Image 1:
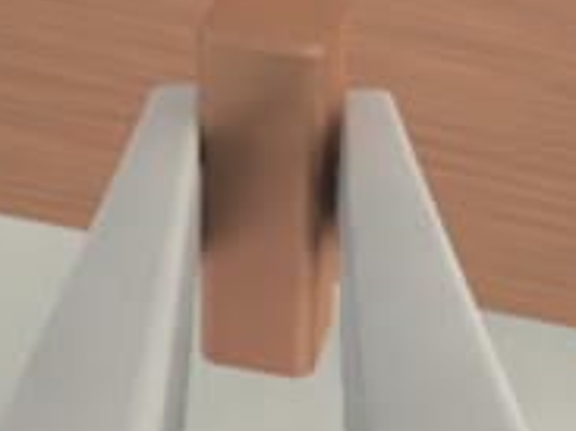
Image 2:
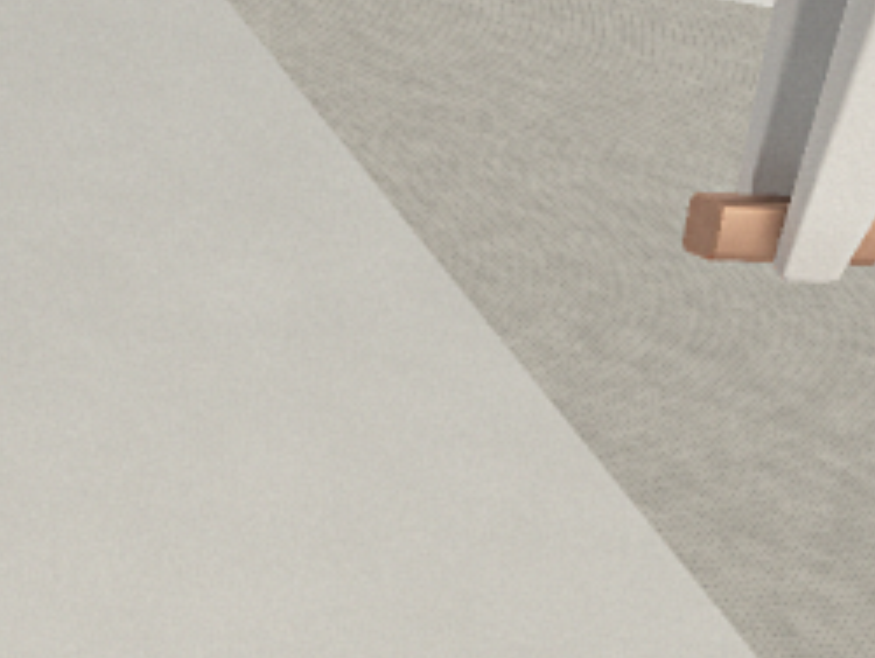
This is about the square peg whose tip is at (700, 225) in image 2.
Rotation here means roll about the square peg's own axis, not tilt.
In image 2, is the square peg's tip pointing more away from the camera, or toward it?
Toward
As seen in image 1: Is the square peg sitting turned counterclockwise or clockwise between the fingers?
Clockwise
